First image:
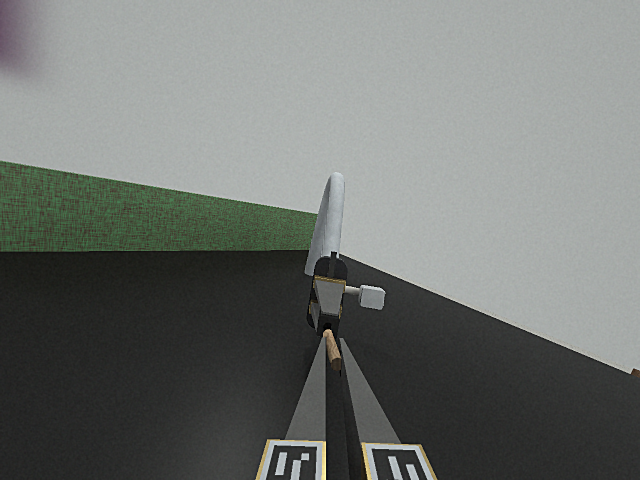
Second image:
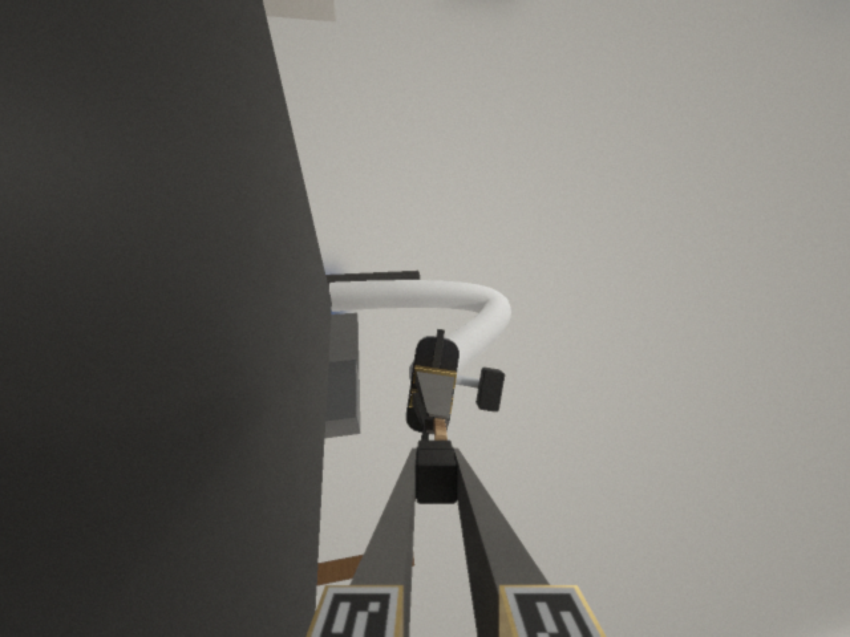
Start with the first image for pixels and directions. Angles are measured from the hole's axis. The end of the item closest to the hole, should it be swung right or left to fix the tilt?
It should be swung right.
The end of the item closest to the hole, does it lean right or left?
It leans left.
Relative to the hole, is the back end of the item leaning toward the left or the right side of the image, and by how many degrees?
Toward the right side, 8 degrees
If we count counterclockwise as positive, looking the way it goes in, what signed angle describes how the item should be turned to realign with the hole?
-9°
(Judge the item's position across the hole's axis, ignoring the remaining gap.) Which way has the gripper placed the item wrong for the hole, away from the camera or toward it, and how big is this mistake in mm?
Toward the camera, 5.5 mm.
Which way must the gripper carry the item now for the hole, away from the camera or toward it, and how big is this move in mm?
Away from the camera, 5.5 mm.
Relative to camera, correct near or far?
Far
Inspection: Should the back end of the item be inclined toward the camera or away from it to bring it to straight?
The back end should be inclined 2° toward the camera.
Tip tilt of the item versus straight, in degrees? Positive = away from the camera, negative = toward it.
-2°
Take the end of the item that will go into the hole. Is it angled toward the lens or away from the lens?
Toward the lens
